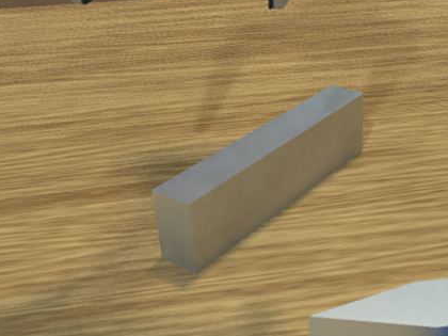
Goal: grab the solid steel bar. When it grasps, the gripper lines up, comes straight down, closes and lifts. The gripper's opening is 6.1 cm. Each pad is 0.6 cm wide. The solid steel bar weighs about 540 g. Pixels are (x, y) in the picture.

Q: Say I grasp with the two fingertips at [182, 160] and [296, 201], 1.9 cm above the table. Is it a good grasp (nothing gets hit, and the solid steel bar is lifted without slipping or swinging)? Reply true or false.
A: true
